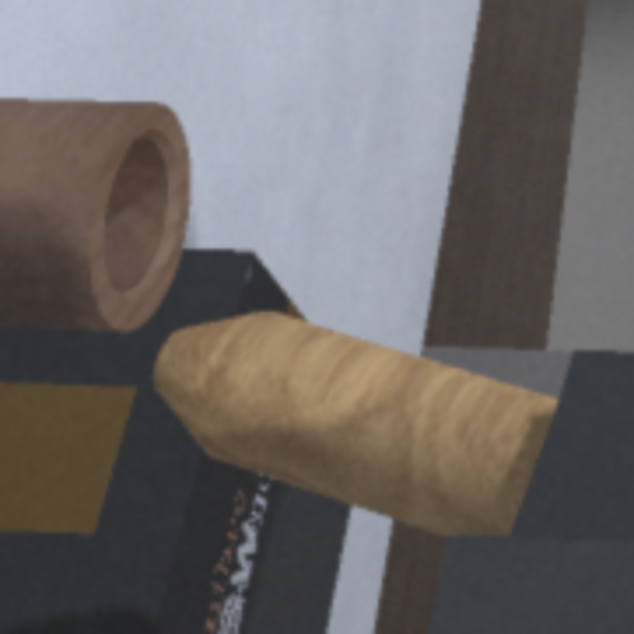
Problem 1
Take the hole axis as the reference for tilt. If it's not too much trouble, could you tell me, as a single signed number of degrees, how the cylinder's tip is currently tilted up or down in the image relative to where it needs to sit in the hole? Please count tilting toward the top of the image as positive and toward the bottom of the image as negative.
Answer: +12.7°

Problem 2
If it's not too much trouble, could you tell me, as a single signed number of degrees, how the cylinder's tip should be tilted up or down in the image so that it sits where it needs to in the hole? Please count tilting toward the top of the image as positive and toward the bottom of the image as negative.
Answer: -12.7°

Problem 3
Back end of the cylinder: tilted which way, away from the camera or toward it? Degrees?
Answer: Toward the camera, 8.6°

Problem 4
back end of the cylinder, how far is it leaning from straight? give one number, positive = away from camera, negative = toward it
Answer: -8.6°

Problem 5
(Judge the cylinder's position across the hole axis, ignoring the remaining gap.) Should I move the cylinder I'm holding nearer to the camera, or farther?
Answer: I should move it nearer.

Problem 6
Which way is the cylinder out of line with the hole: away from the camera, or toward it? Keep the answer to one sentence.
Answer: It is out of line away from the camera.

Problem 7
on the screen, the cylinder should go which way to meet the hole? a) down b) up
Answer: b

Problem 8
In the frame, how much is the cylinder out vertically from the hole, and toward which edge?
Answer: 11.3 mm, toward the bottom edge

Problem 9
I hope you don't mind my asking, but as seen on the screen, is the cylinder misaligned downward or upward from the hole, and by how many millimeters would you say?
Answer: Downward, 11.3 mm
